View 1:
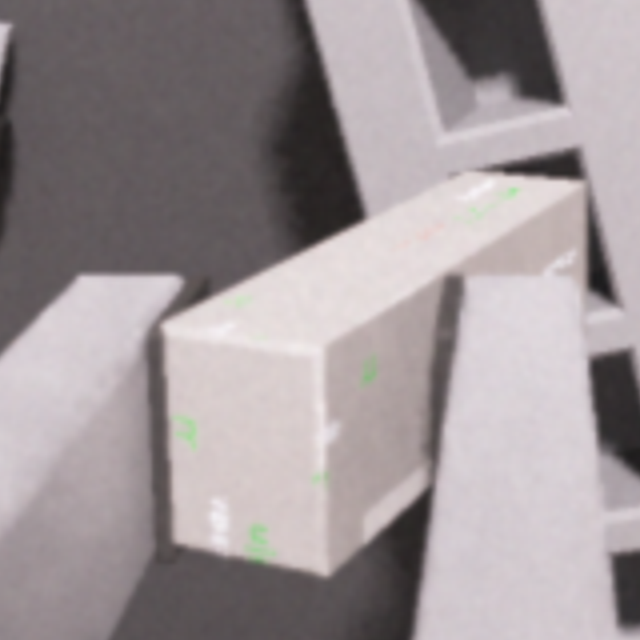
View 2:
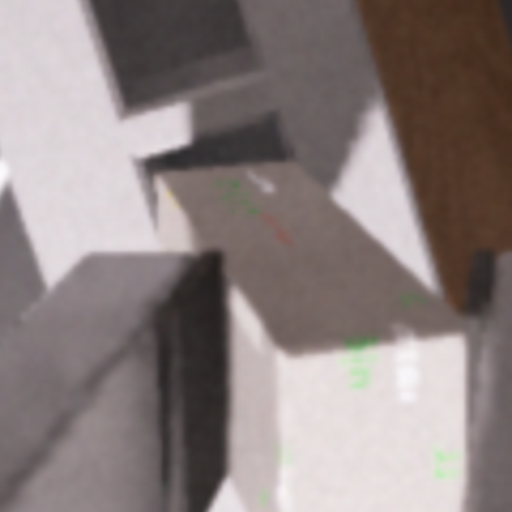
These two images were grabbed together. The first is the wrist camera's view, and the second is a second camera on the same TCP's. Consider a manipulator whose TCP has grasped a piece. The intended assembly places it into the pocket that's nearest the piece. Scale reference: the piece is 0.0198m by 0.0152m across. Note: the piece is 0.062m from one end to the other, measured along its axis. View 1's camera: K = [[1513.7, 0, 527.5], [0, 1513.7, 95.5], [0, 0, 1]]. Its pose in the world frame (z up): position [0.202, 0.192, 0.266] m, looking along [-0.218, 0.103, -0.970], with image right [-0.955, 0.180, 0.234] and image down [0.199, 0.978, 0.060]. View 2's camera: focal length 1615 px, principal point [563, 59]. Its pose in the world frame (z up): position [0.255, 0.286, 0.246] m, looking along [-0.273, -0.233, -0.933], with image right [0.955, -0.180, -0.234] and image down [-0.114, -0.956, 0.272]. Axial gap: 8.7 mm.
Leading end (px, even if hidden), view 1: [527, 256]
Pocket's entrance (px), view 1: [535, 245]
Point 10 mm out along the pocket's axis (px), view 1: [520, 268]
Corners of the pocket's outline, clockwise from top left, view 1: [454, 181], [575, 154], [616, 310], [496, 334]
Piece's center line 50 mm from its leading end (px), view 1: [316, 400]
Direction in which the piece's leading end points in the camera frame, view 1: [0.38, -0.16, 0.91]
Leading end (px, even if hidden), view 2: [227, 250]
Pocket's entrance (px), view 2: [234, 220]
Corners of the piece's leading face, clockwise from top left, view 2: [160, 176], [286, 164], [291, 321], [167, 337]
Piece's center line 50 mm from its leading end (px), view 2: [340, 405]
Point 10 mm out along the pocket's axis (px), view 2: [232, 243]
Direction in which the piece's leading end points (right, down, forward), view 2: [-0.38, -0.15, 0.91]
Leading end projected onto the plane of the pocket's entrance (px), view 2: [228, 229]
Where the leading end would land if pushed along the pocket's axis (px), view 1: [540, 237]

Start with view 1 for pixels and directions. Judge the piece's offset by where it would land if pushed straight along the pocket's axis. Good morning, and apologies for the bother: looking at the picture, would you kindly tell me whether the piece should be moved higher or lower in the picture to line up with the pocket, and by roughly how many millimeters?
Lower, by 1.1 mm

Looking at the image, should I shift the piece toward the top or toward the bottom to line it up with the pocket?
Shift it toward the bottom of the image.

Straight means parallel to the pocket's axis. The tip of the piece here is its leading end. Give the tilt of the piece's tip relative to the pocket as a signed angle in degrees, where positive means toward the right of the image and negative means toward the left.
+12°

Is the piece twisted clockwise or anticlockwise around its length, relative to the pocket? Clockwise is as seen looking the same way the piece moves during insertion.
Clockwise

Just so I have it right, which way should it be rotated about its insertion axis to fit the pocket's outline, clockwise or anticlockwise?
Anticlockwise

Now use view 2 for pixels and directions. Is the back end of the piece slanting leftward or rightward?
It slants rightward.
